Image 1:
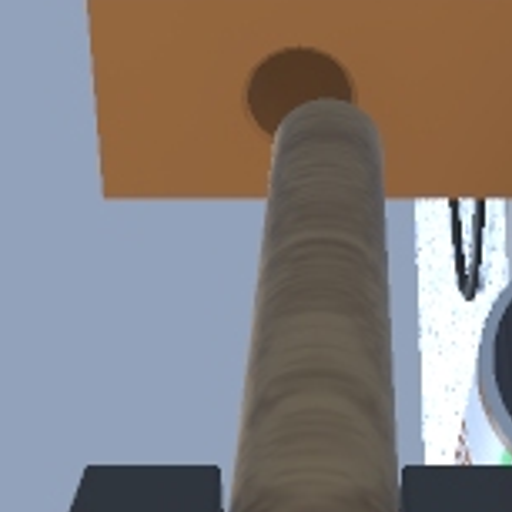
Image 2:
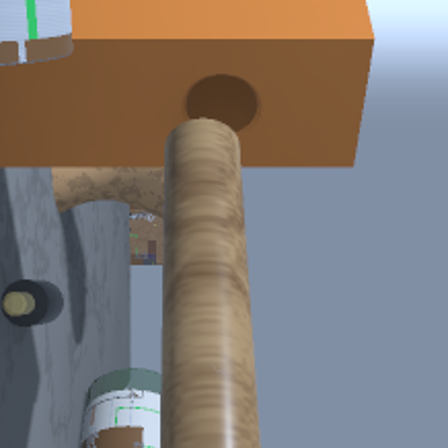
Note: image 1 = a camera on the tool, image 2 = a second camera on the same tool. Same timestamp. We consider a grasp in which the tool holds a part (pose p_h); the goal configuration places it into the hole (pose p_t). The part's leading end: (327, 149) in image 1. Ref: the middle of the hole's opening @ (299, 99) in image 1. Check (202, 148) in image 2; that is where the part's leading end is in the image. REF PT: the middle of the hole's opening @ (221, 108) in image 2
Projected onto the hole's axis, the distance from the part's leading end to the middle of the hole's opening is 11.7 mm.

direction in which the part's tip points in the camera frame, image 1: [0.03, -0.44, 0.90]
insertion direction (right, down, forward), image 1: [0.00, -0.47, 0.88]
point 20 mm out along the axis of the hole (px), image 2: (222, 185)
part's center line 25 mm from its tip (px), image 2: (205, 263)
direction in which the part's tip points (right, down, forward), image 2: [-0.03, -0.78, 0.63]
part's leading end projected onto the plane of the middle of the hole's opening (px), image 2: (202, 105)
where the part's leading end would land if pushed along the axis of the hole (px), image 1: (326, 105)
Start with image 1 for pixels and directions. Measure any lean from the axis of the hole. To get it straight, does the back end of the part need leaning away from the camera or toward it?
Away from the camera
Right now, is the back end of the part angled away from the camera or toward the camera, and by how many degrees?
Toward the camera, 2 degrees
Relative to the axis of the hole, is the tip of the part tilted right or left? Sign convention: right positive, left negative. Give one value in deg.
+2
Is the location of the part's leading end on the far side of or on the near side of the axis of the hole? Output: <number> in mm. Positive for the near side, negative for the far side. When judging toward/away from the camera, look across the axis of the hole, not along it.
-0.7
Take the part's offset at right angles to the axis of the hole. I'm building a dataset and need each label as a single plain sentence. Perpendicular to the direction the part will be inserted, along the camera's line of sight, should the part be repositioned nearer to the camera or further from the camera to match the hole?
It should be repositioned nearer to the camera.
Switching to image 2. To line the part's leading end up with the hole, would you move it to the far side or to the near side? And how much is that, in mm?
0.7 mm to the far side
